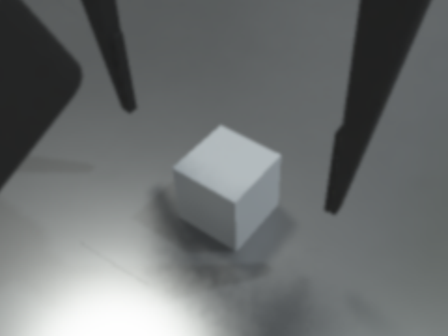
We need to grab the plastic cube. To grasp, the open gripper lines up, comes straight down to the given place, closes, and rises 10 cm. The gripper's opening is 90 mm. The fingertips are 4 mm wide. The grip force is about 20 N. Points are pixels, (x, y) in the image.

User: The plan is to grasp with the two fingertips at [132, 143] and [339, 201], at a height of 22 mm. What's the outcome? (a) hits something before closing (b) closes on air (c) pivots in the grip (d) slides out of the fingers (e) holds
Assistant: e
